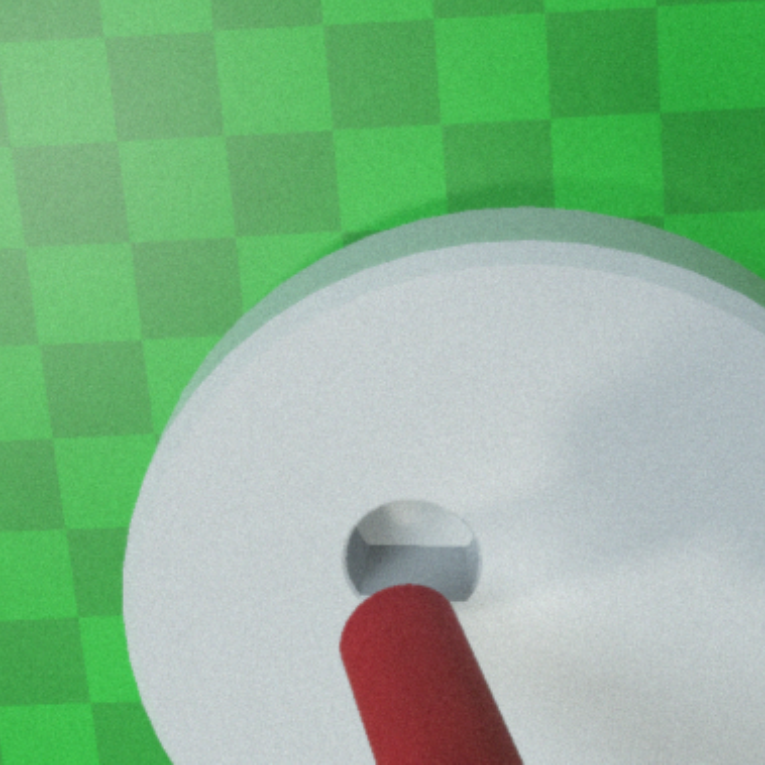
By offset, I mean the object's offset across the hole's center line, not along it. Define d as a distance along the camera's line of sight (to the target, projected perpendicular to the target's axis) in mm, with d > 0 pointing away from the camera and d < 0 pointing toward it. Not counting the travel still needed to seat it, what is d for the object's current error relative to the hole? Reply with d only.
4.4
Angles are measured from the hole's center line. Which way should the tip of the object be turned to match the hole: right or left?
Right
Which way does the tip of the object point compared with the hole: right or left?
Left
